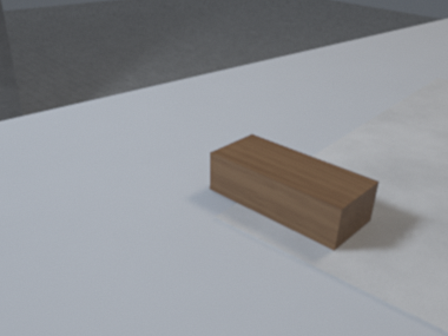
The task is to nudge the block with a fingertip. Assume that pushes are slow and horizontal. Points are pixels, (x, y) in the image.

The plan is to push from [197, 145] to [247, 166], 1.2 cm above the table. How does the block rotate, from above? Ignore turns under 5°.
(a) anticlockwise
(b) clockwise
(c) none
c
